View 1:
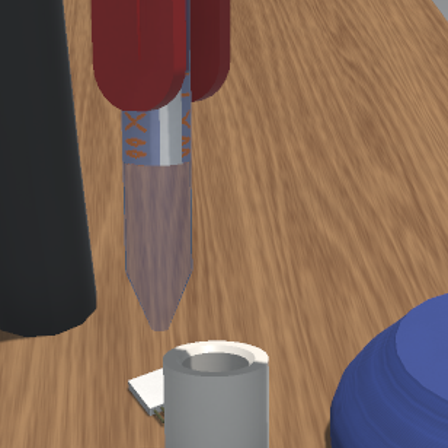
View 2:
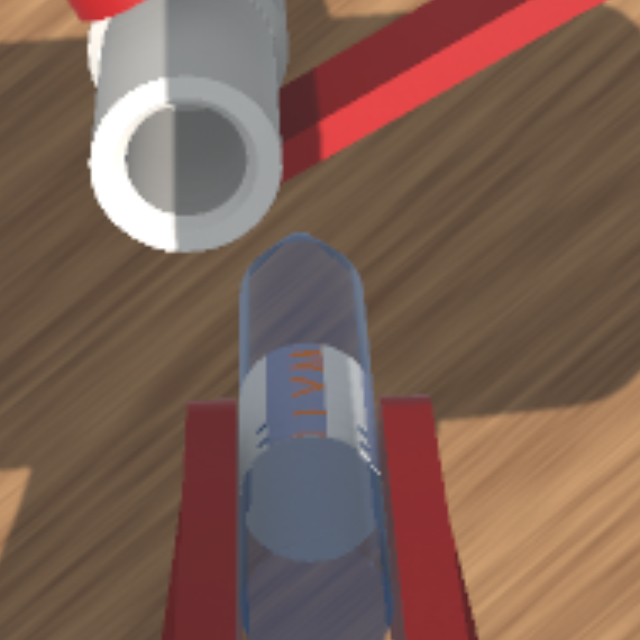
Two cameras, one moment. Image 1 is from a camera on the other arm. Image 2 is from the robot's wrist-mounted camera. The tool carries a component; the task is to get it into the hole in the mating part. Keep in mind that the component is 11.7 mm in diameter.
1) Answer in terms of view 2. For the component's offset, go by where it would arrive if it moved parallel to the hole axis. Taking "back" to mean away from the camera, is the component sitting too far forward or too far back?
too far back
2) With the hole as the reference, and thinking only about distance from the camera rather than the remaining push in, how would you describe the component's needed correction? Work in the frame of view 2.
Closer to the camera
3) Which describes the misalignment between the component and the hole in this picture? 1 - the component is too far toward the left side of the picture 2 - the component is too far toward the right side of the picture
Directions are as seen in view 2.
2
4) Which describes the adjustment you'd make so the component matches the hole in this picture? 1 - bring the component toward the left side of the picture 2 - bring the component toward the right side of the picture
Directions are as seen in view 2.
1
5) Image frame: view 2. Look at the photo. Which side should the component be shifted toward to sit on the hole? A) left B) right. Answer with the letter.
A
